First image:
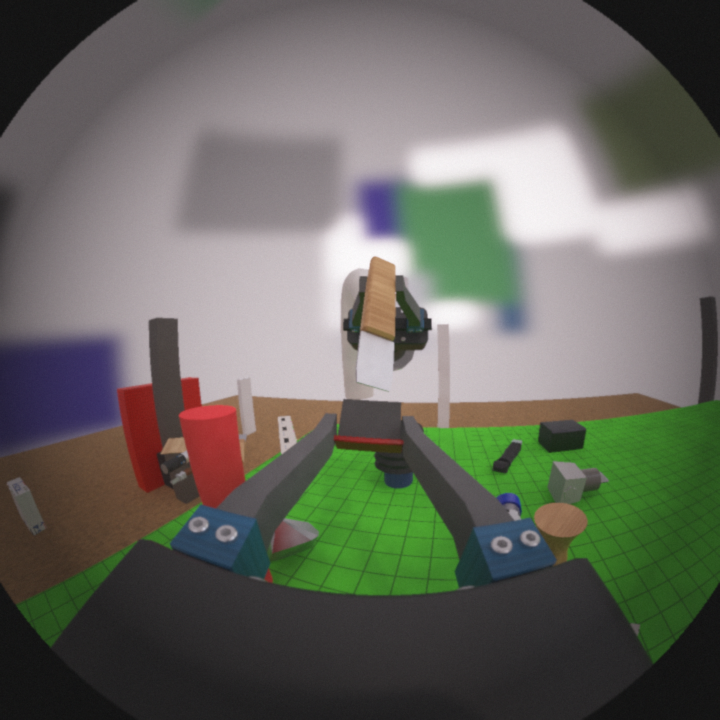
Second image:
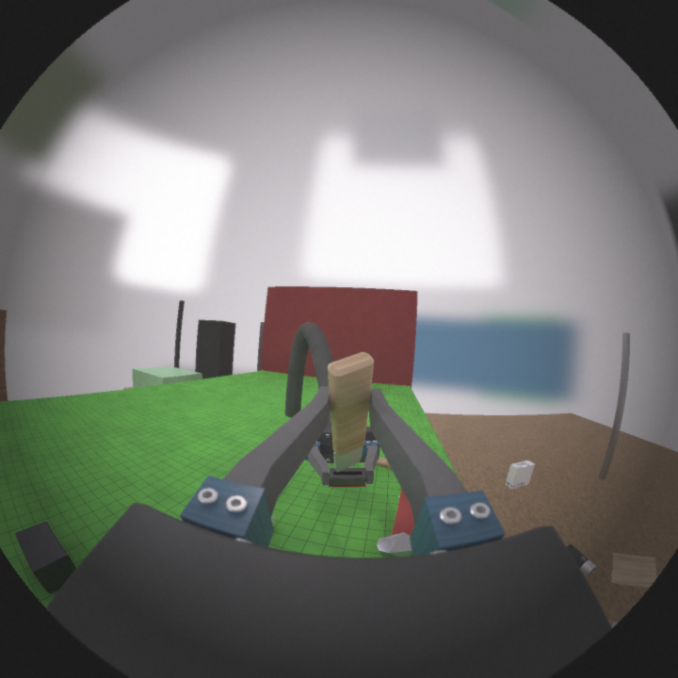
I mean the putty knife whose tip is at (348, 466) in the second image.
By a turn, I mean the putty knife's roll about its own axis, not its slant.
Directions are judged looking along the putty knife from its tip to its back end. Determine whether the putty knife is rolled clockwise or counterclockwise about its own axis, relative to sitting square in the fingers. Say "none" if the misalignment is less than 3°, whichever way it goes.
clockwise
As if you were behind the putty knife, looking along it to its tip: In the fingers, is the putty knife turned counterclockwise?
yes
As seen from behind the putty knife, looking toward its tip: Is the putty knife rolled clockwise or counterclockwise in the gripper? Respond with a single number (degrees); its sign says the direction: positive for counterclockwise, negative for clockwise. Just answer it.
31
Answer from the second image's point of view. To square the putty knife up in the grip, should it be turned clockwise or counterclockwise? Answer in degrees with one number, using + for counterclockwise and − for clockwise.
-31
